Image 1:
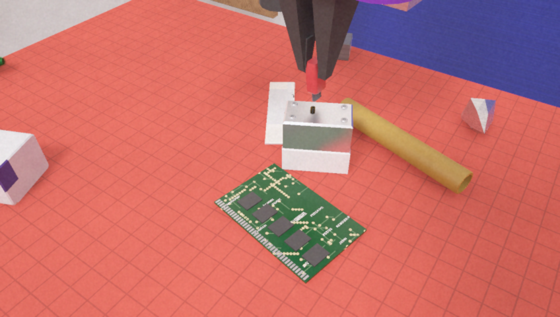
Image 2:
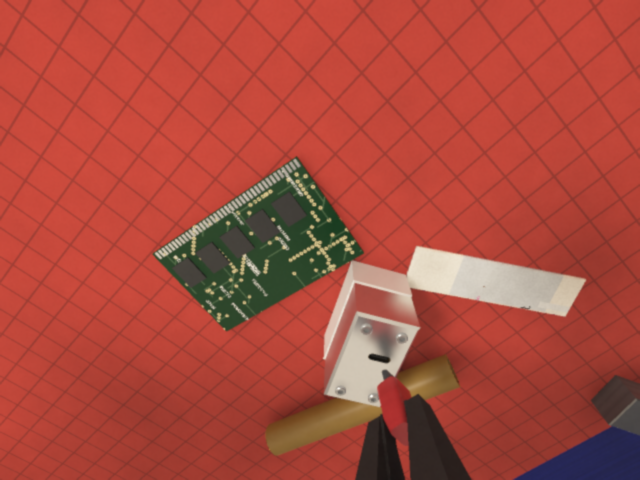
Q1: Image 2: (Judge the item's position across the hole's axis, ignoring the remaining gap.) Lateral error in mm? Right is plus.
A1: 2.8 mm

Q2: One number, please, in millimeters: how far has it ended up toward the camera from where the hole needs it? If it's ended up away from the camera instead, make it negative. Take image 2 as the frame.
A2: -3.8 mm

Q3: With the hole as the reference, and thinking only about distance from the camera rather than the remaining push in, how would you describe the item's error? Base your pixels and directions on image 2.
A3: Further from the camera than the target

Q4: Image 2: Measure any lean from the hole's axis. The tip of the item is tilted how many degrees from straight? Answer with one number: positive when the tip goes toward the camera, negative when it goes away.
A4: -4°

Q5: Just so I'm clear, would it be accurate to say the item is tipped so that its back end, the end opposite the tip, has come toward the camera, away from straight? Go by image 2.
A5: Yes

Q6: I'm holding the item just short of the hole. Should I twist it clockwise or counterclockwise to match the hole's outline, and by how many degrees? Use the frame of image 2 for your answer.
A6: Counterclockwise, 33 degrees.

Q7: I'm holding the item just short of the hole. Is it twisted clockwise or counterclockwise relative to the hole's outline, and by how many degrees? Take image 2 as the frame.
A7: Clockwise, 33 degrees.

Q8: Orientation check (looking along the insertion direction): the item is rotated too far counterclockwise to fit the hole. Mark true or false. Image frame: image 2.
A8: False

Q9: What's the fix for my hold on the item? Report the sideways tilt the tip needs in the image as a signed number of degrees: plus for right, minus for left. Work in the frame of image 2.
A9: 4°
